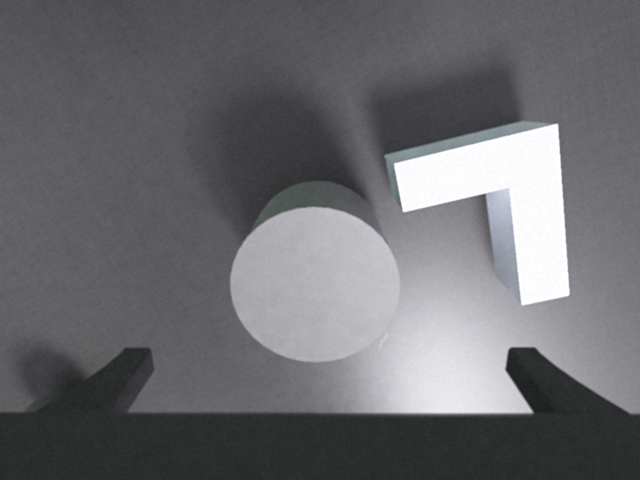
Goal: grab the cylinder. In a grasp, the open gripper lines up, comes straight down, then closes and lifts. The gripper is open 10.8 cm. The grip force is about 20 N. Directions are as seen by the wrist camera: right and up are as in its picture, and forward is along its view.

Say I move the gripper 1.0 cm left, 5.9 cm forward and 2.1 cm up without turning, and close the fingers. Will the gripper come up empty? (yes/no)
no
